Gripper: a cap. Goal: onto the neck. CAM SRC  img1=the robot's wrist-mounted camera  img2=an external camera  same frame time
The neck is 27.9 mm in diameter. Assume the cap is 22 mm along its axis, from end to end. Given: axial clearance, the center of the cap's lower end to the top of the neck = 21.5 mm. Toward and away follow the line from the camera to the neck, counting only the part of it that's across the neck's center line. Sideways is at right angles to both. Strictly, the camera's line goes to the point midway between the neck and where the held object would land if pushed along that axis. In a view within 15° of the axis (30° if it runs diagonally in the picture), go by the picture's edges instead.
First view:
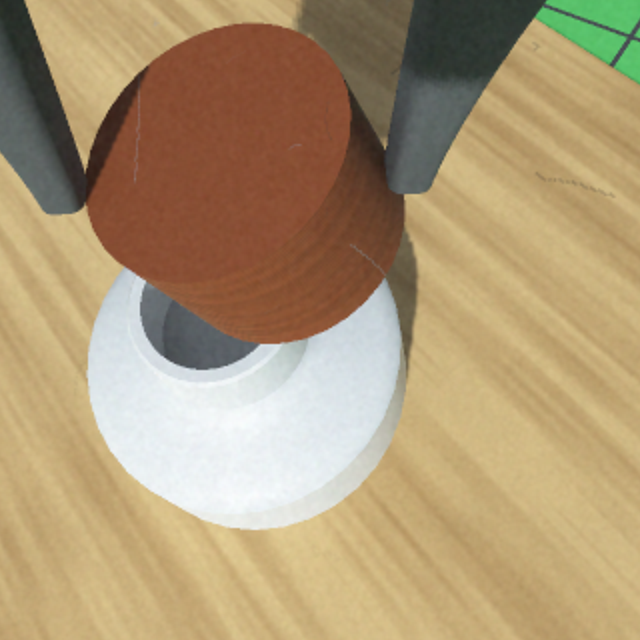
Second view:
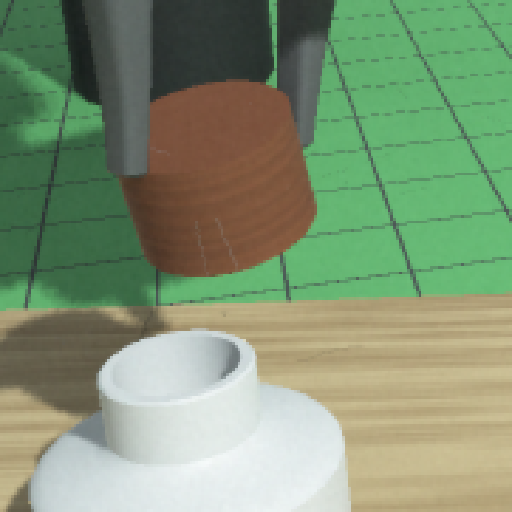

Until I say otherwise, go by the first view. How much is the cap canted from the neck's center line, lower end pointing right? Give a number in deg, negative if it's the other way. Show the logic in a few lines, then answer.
Lower end at (284, 223)
20 mm back along its center line: (216, 150)
If it were straight, that would be at (252, 139)
The difference has a component of 35.8 px left
At about 9.05 px/mm, that's 35.8 / 9.05 = 4.0 mm
Its rear end leans asin(4.0 / 20) = 12° that way, so its lower end points right
Answer: 12
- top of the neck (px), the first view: (210, 297)
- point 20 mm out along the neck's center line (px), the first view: (172, 241)
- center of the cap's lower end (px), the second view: (230, 226)
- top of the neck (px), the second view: (176, 364)
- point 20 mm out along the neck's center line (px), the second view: (162, 264)
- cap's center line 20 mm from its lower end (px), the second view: (202, 133)
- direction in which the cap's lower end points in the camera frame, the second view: [0.12, 0.85, 0.51]
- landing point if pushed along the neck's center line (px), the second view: (243, 330)
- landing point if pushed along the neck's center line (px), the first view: (309, 288)
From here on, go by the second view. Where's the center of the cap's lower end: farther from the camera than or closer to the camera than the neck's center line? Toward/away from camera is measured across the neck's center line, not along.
farther
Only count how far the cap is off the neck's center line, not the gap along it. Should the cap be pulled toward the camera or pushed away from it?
pulled
